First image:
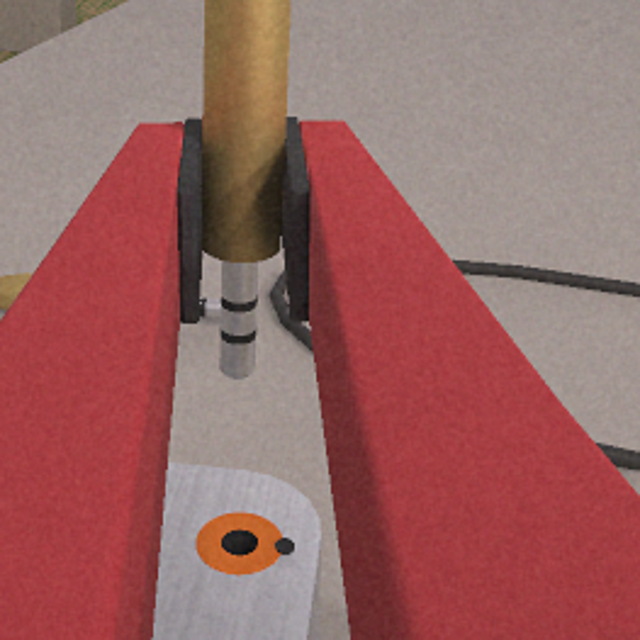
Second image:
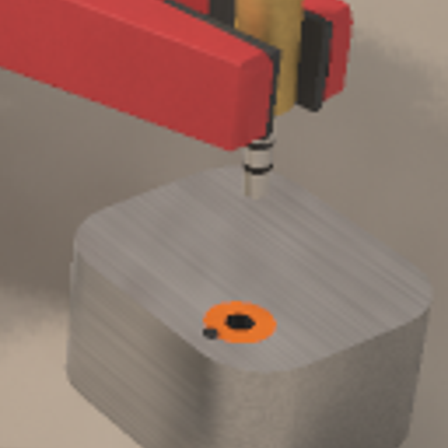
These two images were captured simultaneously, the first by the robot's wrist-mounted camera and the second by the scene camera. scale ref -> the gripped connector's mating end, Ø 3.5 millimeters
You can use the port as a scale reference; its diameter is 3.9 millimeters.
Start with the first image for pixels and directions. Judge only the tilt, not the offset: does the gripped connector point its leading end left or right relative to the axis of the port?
Left
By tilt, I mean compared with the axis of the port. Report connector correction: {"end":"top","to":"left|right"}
{"end":"top","to":"left"}
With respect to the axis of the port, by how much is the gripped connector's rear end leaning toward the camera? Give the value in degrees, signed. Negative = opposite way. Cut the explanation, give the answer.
+1
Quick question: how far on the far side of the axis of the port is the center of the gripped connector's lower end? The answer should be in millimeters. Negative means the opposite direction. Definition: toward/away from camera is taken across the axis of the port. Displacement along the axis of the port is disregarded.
0.0
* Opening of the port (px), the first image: x=239, y=542
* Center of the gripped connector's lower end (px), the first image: x=236, y=372
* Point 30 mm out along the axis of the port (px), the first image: x=236, y=281
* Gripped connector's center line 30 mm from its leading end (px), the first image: x=245, y=84
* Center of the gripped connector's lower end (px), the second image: x=255, y=194
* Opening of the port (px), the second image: x=239, y=322
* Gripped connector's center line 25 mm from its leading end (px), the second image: x=268, y=22
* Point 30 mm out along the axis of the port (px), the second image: x=263, y=127
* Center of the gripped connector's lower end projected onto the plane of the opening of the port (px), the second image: x=239, y=322
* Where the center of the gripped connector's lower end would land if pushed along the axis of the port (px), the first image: x=239, y=542
